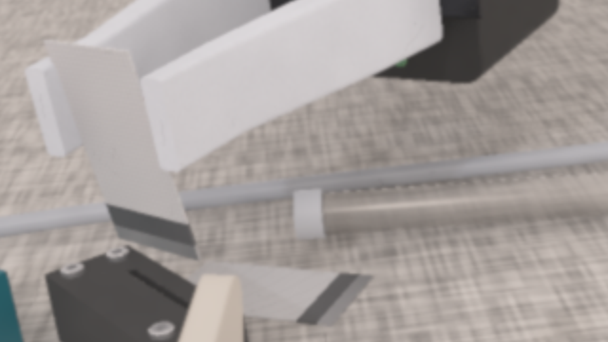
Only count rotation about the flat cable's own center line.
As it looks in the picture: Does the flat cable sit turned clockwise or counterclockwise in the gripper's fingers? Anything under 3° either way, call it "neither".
Clockwise
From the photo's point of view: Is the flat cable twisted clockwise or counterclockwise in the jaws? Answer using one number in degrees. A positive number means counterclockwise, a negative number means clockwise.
-9.0
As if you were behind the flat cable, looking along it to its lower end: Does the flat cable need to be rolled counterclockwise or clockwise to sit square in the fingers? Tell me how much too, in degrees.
9.0° counterclockwise
